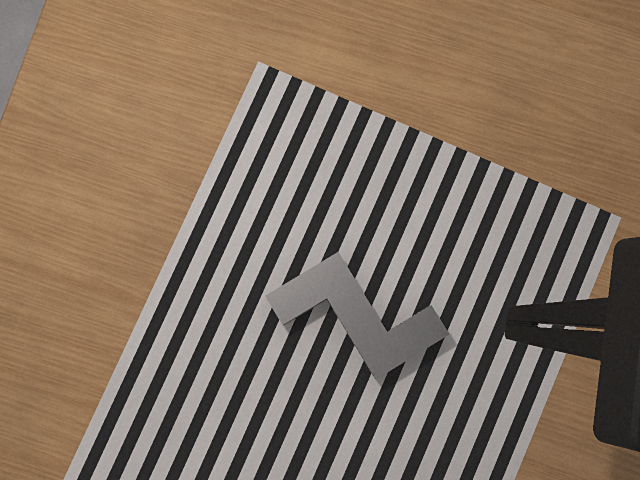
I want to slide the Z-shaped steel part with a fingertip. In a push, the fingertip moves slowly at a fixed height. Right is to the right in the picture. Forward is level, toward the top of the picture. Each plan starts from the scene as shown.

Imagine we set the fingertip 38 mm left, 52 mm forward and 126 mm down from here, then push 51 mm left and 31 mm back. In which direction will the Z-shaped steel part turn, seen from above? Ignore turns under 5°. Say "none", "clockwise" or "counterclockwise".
counterclockwise

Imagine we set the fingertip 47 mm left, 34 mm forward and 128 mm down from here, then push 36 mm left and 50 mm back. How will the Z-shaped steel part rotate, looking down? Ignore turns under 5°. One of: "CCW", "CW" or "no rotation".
CW

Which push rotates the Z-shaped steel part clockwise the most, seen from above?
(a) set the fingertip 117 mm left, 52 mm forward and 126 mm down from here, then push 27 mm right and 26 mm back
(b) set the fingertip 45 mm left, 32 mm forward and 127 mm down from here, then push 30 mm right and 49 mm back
(b)

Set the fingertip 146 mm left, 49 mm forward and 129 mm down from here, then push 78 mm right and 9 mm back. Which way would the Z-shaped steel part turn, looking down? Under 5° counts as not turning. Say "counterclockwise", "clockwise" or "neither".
clockwise

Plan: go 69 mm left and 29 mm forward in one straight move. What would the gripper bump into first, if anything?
Nothing

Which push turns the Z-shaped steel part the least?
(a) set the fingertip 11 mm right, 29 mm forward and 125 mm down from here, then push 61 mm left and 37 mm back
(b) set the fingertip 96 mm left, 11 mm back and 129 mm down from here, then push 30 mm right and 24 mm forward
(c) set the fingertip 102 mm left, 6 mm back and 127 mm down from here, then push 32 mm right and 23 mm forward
(b)

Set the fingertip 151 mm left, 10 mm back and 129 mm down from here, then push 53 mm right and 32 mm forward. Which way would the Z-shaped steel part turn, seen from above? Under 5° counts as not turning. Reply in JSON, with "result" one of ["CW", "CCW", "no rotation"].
{"result": "CW"}

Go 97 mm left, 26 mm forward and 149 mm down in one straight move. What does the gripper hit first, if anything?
The Z-shaped steel part

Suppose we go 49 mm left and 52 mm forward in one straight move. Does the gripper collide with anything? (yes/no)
no
